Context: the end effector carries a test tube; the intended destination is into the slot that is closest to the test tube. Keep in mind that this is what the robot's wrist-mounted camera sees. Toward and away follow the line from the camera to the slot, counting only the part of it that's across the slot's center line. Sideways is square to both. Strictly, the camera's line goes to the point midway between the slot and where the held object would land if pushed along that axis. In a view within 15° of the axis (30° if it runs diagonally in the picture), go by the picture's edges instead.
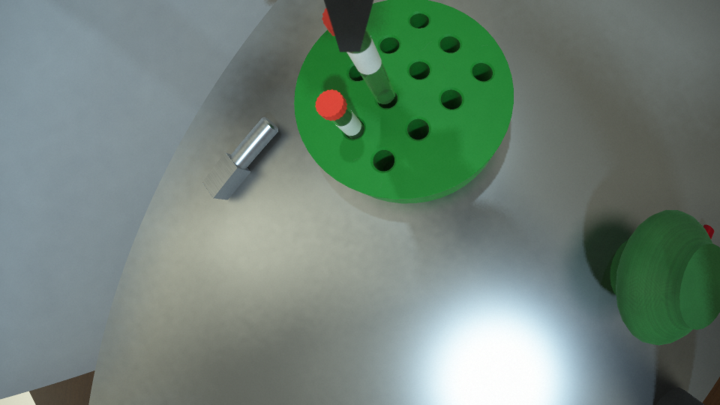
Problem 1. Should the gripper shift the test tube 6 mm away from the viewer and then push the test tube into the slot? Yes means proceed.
Yes. It's already straight, so go ahead.
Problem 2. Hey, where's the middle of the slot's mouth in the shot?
[386, 98]
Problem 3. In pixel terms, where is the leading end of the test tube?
[384, 95]
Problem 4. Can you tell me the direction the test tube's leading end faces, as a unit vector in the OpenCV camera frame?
[0.28, 0.04, 0.96]
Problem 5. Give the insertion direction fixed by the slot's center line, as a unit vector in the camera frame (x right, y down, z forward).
[0.27, 0.04, 0.96]
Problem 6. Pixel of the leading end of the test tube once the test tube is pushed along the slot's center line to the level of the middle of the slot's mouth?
[389, 104]
